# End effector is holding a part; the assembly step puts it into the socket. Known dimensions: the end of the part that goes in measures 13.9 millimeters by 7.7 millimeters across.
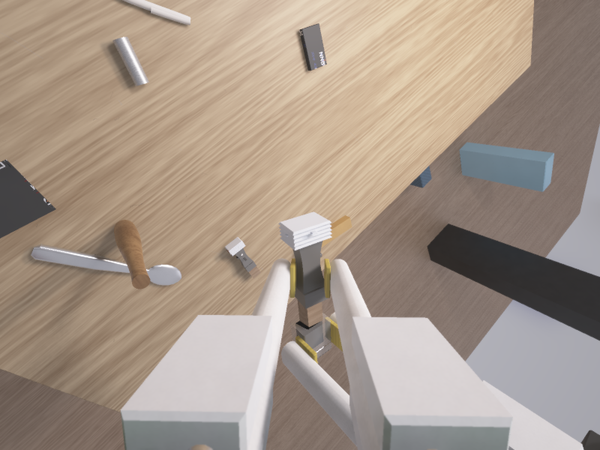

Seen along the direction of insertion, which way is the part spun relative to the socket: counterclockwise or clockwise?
It's spun clockwise.

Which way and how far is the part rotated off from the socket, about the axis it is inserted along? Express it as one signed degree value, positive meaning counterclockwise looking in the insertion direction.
-8°

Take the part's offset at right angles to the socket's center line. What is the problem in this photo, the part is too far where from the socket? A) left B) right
B
